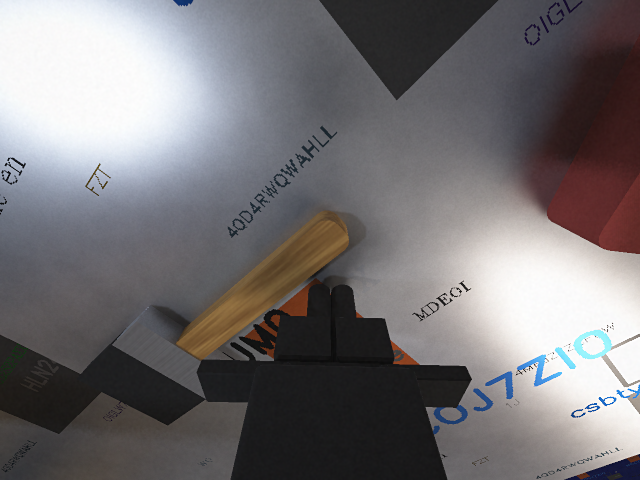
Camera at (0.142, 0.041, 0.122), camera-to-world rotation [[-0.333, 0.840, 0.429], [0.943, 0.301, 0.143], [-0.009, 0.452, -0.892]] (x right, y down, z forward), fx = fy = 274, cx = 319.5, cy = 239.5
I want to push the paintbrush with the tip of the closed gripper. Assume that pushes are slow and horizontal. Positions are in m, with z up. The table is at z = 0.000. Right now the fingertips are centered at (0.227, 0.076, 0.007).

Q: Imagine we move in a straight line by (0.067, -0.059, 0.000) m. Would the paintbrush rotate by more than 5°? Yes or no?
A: No
